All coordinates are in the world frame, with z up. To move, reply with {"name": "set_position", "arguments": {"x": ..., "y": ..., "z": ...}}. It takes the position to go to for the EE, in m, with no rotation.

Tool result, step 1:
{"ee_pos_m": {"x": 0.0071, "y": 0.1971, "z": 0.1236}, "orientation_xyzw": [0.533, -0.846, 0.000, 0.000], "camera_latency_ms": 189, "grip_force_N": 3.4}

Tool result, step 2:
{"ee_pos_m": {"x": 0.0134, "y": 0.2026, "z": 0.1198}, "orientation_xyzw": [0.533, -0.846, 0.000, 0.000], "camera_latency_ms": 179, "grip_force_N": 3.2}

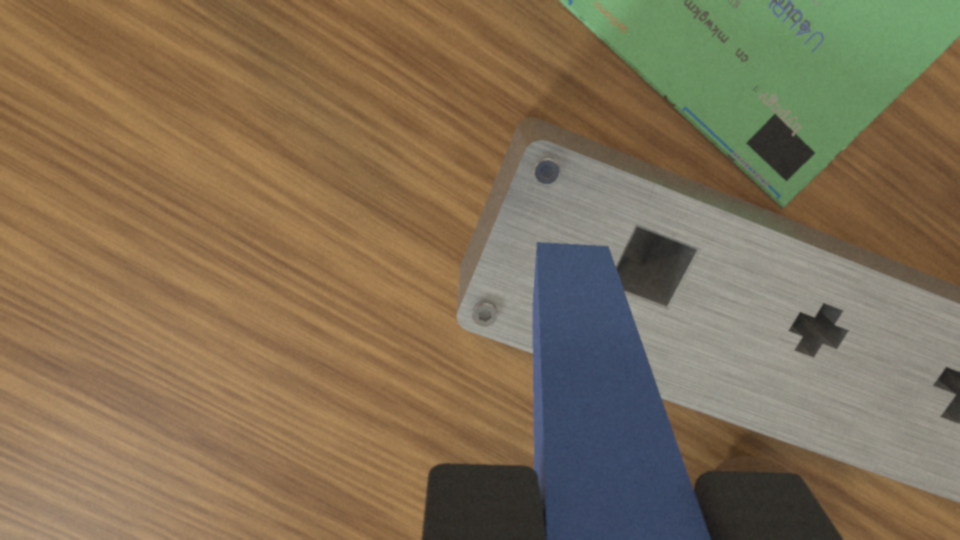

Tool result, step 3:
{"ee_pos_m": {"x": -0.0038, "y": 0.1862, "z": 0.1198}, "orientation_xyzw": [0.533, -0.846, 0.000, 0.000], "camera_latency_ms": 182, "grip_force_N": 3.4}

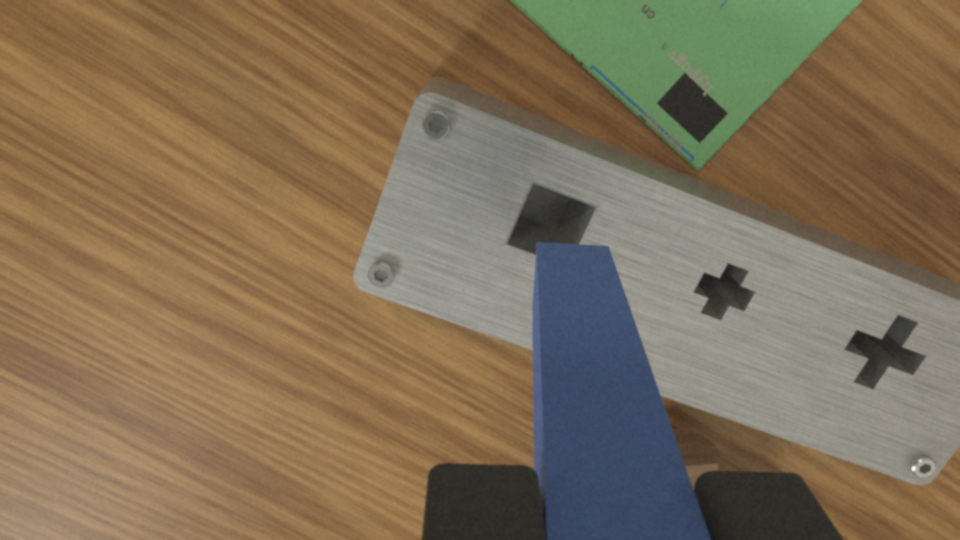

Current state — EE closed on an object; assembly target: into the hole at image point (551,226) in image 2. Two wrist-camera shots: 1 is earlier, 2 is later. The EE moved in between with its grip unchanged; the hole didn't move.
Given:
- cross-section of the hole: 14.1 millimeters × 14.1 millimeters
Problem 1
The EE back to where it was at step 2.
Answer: {"name": "set_position", "arguments": {"x": 0.0134, "y": 0.2026, "z": 0.1198}}
